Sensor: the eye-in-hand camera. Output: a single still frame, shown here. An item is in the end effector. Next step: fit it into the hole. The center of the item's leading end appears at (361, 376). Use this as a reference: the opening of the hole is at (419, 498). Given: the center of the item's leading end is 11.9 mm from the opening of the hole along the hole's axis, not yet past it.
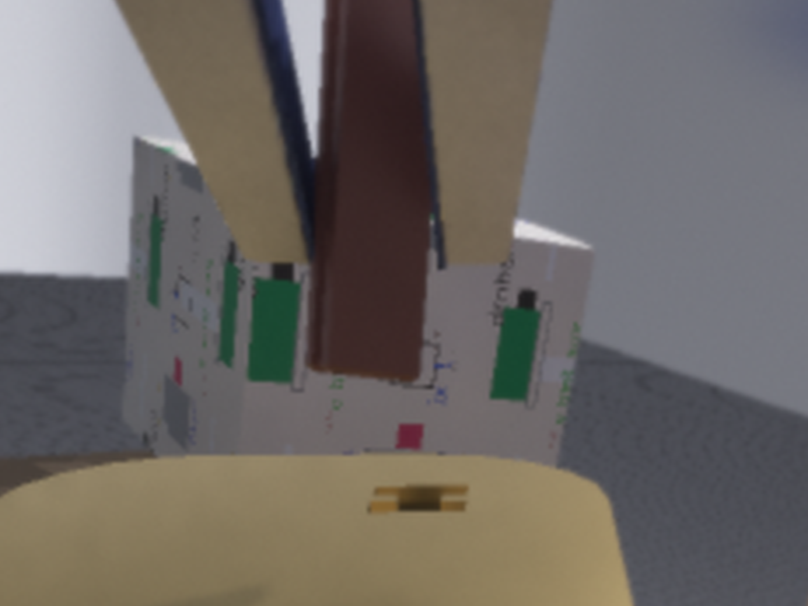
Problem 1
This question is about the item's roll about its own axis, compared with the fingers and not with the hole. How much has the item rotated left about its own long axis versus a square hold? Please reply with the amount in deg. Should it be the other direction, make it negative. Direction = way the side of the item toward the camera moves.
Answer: -22
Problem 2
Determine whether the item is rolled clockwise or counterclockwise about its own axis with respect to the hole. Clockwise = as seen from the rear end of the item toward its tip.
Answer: Counterclockwise
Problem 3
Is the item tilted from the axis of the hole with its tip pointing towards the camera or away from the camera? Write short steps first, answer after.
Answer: If it were straight, the item would be seen about 79° from end-on
It's seen about 91° from end-on
Its rear end leans 91 - 79 = 12° away from the camera, so its tip points towards the camera
Answer: Towards
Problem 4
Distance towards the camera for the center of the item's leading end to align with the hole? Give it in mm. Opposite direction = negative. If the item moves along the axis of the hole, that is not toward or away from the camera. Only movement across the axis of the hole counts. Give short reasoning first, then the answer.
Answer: Tip at (361, 376), hole at (419, 498)
Gap along the axis ≈ 11.9 mm
Pushed straight in, it lands at (371, 519)
Its miss has a component of 19.6 px towards the camera
Scale that way ≈ 3.22 px/mm
Offset = 19.6 / 3.22 = 6.1 mm
Answer: -6.1
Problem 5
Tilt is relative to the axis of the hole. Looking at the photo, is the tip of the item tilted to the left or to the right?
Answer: To the left.
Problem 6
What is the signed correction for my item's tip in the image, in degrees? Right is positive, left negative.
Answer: 7°
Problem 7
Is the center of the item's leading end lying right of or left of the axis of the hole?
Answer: Left
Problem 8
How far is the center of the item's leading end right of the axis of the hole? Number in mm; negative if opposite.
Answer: -4.2
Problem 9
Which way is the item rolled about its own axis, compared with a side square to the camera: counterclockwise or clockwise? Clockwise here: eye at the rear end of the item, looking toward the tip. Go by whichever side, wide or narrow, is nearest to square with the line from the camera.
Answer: Counterclockwise
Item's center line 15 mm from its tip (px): (373, 179)
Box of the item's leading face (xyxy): [313, 371, 410, 382]
